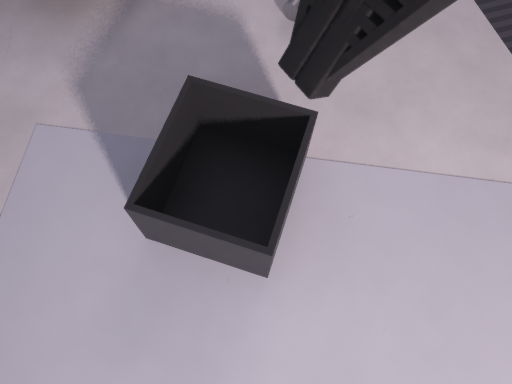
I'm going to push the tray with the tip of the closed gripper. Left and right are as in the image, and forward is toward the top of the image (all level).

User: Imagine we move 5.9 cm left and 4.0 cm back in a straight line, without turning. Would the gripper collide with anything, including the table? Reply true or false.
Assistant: false
